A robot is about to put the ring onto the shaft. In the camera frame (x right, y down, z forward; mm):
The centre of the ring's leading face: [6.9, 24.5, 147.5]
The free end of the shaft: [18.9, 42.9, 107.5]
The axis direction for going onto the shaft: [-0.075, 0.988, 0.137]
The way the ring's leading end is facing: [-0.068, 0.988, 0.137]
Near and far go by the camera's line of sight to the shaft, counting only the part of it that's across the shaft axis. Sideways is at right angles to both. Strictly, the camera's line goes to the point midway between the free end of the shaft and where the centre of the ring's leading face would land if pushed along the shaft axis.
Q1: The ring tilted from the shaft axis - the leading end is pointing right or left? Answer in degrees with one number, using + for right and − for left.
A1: 0

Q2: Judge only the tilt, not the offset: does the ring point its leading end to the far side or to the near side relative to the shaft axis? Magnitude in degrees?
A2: 0 degrees

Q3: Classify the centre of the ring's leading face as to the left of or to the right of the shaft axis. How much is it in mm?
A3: Left, 18.5 mm

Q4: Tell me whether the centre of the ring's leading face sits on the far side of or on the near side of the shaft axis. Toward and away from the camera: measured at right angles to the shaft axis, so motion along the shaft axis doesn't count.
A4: Far side
